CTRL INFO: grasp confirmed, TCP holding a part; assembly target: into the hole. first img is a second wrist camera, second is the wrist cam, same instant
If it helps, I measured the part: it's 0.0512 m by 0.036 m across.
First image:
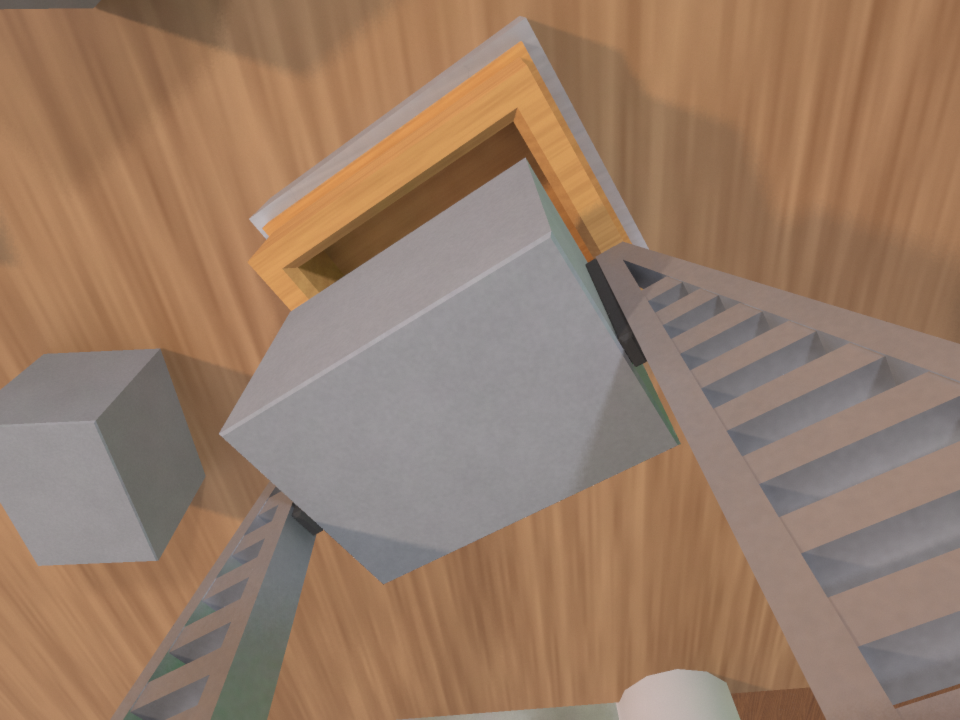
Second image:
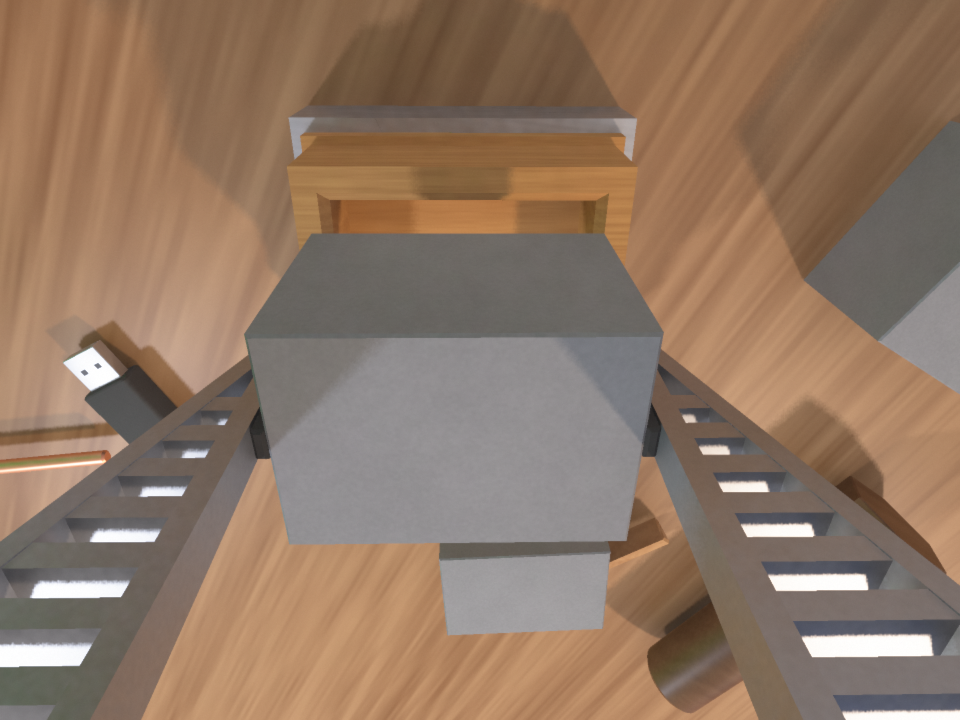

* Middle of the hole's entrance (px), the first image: [453, 277]
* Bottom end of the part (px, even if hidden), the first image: [457, 315]
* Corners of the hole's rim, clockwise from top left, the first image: [295, 271], [513, 123], [607, 283], [405, 398]
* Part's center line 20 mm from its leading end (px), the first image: [455, 370]
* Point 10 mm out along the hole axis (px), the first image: [451, 296]
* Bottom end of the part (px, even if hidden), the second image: [459, 324]
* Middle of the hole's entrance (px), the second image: [464, 292]
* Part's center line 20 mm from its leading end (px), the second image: [458, 380]
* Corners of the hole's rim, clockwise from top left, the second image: [327, 202], [598, 203], [580, 368], [348, 369]
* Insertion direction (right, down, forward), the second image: [-0.02, -0.51, 0.86]
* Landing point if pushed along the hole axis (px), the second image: [460, 287]
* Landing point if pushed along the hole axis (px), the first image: [459, 279]

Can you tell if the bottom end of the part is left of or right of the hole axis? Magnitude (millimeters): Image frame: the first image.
1.3 mm right

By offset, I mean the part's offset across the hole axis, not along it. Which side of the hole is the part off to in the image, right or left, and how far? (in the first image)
Right, 1.3 mm
